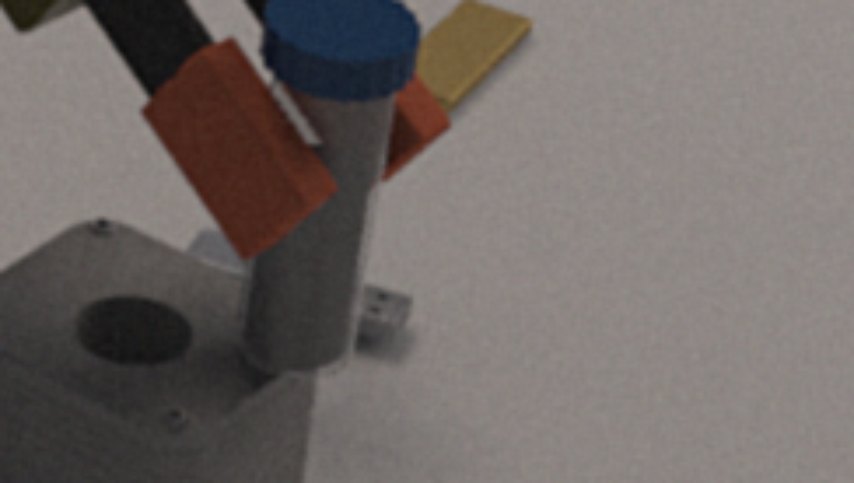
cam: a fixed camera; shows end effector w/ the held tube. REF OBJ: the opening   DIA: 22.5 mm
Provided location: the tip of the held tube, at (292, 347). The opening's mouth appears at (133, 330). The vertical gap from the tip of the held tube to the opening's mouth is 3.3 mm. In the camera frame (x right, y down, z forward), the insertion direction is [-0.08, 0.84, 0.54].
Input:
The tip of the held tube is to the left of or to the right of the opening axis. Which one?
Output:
right
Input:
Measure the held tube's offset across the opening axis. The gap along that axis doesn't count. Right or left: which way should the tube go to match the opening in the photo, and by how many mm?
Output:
Left, 29.6 mm
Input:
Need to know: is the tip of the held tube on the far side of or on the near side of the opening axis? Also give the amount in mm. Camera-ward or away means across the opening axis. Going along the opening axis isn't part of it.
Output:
near side, 4.5 mm
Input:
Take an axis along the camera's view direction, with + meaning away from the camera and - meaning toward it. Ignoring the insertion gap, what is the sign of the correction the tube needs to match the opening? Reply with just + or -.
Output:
+
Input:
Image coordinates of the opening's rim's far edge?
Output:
(137, 296)
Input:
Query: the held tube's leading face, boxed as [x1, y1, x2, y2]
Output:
[239, 316, 345, 379]
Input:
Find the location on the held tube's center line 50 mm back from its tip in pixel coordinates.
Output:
(328, 118)
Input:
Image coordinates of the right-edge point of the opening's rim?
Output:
(193, 337)
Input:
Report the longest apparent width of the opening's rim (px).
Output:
121 px
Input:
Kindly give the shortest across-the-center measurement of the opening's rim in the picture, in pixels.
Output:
69 px
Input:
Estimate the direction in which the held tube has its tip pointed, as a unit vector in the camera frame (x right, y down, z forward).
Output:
[-0.10, 0.83, 0.55]
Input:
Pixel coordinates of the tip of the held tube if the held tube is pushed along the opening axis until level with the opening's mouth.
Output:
(290, 362)
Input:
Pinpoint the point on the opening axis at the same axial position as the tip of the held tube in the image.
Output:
(134, 315)
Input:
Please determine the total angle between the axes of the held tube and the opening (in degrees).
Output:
1 deg
